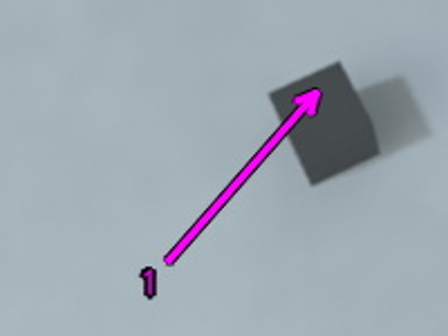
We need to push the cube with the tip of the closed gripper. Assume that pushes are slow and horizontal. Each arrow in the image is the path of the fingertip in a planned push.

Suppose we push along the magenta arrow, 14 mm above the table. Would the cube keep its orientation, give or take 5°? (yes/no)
no
